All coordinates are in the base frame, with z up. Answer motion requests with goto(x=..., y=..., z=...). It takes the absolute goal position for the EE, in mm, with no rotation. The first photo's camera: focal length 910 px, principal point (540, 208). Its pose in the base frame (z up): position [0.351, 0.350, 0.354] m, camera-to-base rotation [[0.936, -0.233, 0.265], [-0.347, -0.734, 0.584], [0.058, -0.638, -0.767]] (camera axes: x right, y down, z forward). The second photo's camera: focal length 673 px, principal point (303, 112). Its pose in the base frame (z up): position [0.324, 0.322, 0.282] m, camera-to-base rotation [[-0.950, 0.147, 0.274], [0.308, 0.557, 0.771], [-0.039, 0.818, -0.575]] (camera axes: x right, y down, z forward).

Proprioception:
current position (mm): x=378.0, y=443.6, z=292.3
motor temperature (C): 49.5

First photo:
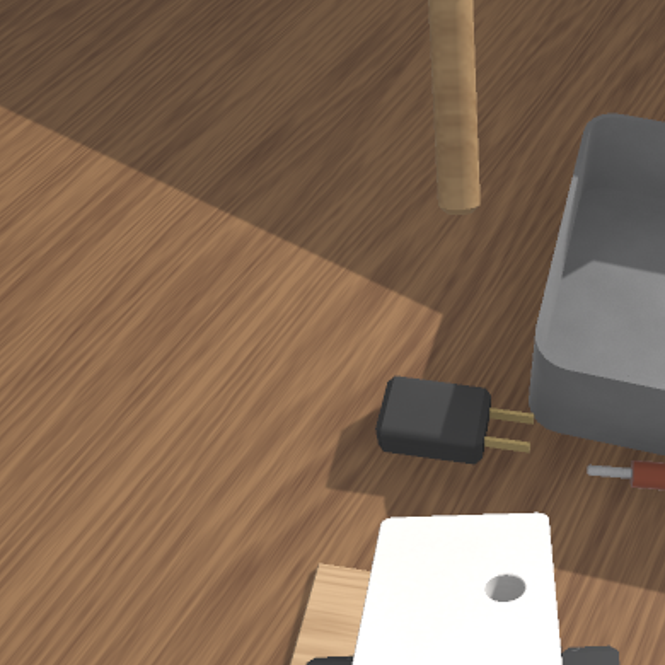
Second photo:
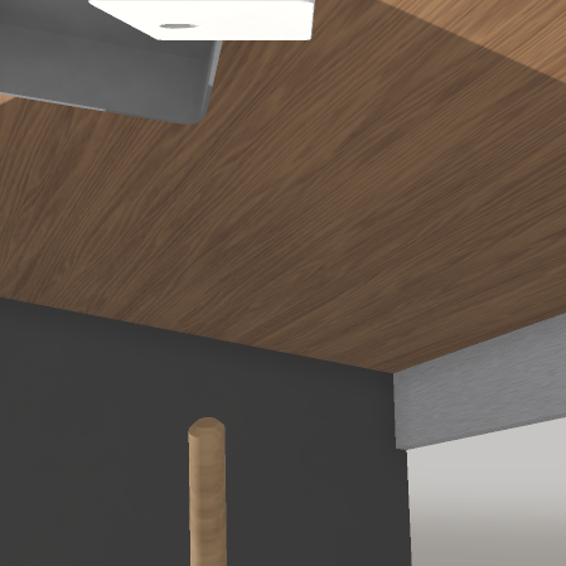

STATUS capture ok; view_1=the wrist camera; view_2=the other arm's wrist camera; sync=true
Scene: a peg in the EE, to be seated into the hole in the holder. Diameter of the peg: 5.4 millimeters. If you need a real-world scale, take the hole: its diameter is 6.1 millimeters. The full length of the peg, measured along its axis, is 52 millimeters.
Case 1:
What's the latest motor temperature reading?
49.5 C

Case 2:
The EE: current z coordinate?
292.3 mm

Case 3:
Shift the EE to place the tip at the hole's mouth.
goto(x=374.8, y=411.9, z=240.8)
